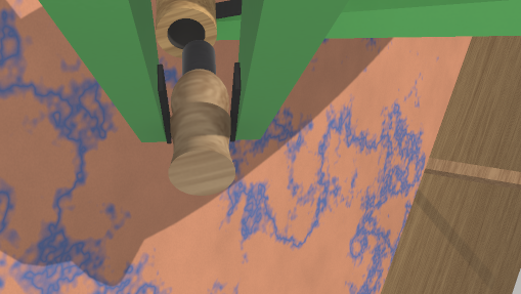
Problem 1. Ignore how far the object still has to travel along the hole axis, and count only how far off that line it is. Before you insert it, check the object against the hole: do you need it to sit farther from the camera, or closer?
Closer

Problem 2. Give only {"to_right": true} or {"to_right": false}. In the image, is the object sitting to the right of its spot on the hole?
{"to_right": true}

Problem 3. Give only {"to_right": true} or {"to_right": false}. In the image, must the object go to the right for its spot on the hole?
{"to_right": false}

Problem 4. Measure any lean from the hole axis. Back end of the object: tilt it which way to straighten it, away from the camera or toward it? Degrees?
Away from the camera, 2°

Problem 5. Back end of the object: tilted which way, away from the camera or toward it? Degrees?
Toward the camera, 2°
